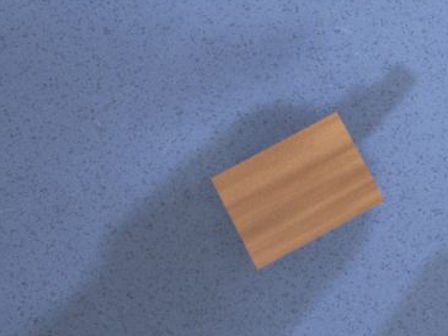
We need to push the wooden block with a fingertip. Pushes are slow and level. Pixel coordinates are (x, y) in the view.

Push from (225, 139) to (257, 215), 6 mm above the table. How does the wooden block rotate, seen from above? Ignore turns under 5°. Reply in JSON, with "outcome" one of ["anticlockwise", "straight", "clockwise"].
{"outcome": "anticlockwise"}
